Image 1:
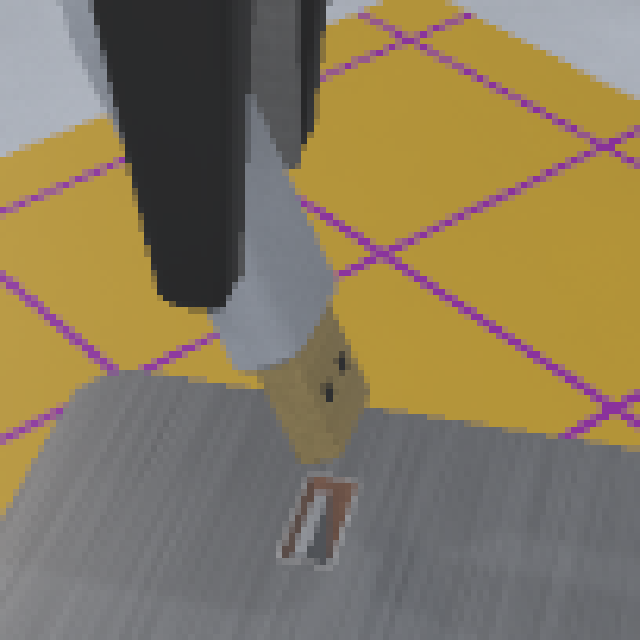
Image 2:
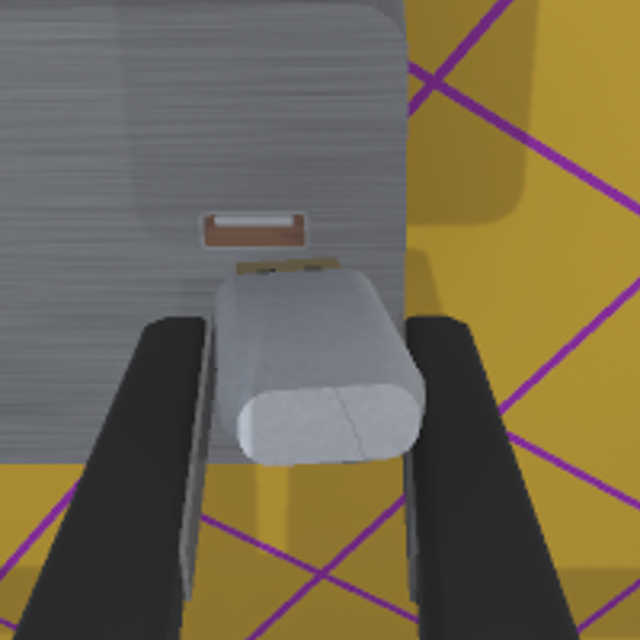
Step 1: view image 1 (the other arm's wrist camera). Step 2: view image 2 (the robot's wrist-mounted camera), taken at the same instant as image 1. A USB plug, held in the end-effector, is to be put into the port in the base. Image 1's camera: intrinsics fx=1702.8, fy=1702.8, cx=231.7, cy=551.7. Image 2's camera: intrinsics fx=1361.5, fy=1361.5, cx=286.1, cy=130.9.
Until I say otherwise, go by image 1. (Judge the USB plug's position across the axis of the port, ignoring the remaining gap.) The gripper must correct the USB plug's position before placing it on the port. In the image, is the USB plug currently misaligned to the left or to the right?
To the right

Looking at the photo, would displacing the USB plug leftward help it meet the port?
Yes

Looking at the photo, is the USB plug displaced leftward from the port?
No

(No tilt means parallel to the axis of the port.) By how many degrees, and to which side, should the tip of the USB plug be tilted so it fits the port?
24° to the left

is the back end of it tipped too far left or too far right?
left

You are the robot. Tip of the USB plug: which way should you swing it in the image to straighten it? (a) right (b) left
b

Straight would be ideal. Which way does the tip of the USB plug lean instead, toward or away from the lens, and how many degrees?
Toward the lens, 13°

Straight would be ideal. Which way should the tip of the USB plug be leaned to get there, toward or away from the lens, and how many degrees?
Away from the lens, 13°

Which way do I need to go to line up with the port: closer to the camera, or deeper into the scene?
Closer to the camera.

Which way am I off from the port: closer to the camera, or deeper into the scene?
Deeper into the scene.
